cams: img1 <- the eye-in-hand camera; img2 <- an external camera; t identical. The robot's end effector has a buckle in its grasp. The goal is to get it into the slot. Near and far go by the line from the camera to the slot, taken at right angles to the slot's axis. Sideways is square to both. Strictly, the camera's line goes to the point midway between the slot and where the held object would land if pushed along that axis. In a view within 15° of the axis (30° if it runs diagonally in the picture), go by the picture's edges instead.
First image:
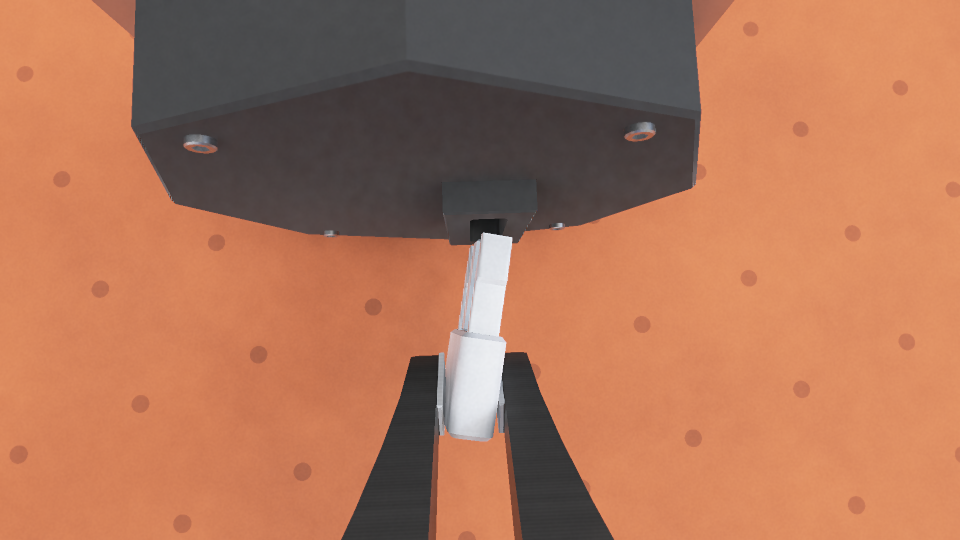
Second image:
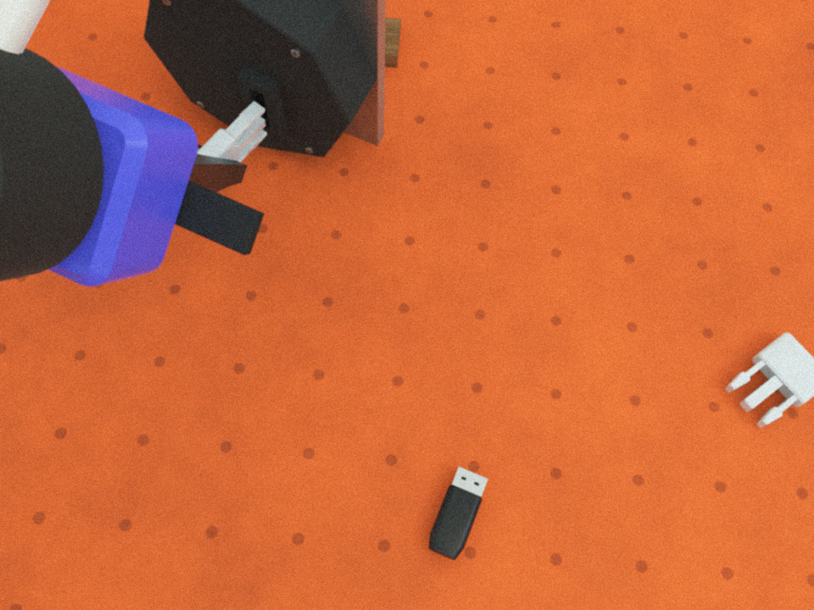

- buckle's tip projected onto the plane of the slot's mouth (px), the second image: (262, 115)
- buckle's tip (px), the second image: (260, 118)
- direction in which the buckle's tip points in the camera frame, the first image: [0.14, -0.98, 0.10]
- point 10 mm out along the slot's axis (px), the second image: (249, 125)
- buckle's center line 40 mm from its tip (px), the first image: (464, 414)
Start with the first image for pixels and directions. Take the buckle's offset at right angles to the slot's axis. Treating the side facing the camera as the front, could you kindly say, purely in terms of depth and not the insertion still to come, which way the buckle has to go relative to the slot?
Toward the front
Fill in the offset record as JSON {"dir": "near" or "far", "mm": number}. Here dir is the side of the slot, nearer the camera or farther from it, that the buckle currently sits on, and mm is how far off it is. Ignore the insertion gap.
{"dir": "far", "mm": 4.2}
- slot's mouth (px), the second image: (259, 109)
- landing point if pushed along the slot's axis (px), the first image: (489, 234)
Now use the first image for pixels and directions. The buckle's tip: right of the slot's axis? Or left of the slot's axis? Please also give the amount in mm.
right, 0.5 mm
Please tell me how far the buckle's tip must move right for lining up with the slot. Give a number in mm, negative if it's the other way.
-0.5
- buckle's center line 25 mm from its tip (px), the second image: (226, 153)
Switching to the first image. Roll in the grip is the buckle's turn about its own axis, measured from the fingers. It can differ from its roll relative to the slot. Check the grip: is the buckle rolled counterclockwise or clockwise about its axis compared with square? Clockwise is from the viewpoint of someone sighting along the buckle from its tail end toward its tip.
clockwise
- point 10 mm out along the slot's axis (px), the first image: (488, 274)
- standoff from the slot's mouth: 1.9 mm
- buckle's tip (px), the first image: (489, 242)
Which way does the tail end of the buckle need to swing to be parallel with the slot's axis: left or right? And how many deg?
right, 10 deg
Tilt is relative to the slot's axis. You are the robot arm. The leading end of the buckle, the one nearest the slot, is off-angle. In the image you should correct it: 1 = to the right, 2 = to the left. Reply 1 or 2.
2
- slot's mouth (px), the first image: (486, 231)
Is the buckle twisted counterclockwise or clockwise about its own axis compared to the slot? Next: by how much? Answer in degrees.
clockwise, 7 deg
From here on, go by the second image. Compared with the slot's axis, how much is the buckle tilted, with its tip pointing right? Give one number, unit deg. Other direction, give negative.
9
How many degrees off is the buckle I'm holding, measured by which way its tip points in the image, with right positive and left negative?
9°
